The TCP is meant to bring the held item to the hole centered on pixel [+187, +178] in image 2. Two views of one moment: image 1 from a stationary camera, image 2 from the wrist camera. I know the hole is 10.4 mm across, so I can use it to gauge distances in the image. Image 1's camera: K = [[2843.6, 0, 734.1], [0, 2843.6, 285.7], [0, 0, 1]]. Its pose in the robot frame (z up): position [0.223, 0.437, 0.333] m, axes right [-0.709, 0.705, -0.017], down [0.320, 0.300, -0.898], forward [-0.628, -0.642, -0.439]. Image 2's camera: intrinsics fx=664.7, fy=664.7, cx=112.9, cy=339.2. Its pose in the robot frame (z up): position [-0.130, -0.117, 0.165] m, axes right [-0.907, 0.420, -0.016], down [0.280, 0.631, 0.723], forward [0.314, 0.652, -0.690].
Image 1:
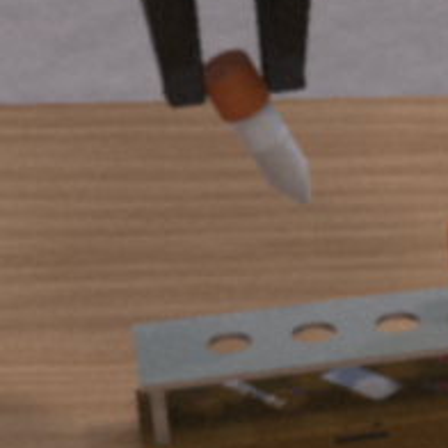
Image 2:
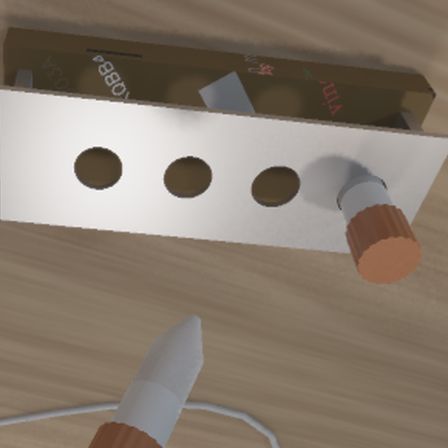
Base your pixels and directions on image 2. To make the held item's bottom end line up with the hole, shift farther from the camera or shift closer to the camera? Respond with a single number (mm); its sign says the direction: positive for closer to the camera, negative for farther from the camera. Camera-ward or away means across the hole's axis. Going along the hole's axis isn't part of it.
6.9
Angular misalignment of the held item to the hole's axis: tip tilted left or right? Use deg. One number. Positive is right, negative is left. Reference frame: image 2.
24.3
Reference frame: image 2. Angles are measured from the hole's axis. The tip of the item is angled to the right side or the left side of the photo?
It is angled to the right side.
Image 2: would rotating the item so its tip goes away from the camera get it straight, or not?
yes
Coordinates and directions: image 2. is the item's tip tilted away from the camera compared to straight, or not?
no
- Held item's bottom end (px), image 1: (305, 202)
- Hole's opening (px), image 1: (313, 332)
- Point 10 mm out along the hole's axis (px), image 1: (310, 292)
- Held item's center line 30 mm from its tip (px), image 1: (242, 99)
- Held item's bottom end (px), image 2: (194, 319)
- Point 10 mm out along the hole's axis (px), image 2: (190, 205)
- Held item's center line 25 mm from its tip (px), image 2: (140, 427)
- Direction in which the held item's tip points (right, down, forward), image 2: [0.42, -0.72, 0.56]
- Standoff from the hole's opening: 35.3 mm
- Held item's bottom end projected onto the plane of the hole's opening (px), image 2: (183, 206)
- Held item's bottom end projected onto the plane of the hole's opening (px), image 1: (319, 345)
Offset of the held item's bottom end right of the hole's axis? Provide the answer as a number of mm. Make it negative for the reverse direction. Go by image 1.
0.9
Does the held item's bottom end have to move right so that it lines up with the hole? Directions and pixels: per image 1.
No
